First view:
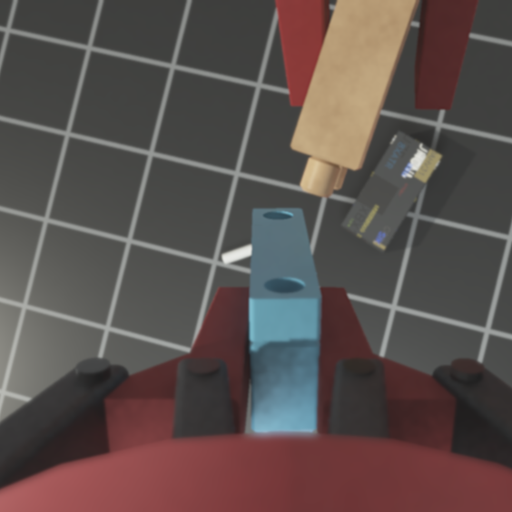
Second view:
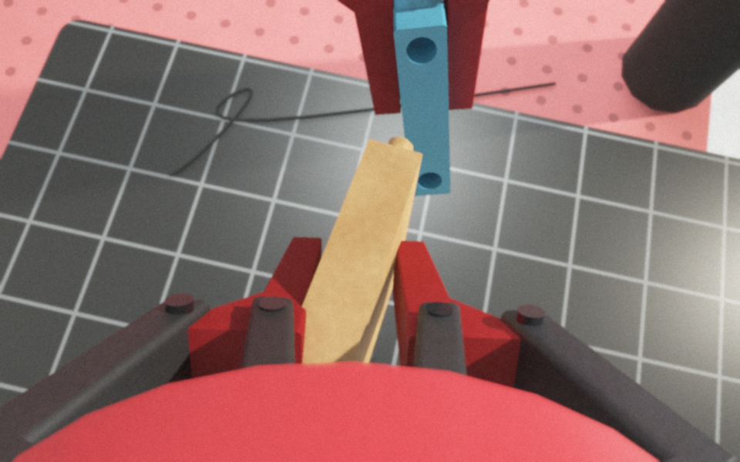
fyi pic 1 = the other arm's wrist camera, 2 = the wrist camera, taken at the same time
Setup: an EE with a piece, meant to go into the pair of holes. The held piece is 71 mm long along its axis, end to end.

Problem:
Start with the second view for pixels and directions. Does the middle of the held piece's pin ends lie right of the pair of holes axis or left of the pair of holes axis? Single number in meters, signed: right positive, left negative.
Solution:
-0.008
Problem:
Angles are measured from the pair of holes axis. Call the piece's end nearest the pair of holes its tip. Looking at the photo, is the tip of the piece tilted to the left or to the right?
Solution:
To the right.
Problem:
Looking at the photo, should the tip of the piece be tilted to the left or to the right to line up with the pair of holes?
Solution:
To the left.
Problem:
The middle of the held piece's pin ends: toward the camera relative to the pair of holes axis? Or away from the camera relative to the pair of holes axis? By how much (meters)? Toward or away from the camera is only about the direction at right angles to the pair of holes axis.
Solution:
0.015 m away
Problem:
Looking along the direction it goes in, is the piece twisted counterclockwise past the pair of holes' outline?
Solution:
No.
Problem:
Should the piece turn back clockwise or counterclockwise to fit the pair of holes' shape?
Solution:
counterclockwise
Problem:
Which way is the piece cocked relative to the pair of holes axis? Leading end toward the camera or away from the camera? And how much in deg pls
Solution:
10 degrees toward
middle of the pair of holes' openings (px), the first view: (280, 245)
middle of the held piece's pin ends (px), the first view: (322, 189)
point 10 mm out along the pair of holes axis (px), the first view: (280, 191)
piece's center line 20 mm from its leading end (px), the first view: (355, 91)
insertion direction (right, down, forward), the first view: [-0.01, 0.93, 0.36]
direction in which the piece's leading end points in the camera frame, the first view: [-0.31, 0.93, 0.19]
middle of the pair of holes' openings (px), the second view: (426, 123)
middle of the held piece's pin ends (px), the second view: (394, 190)
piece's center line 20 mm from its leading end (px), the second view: (370, 259)
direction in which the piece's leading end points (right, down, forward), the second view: [0.30, -0.84, 0.45]
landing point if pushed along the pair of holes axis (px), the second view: (394, 171)
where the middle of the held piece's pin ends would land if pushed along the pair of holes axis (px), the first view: (321, 221)
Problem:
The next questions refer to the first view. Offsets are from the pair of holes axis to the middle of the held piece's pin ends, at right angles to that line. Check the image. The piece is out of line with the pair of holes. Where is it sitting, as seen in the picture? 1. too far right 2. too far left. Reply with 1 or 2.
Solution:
1
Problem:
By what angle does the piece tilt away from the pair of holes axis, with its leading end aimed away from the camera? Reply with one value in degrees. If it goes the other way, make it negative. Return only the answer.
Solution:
-10
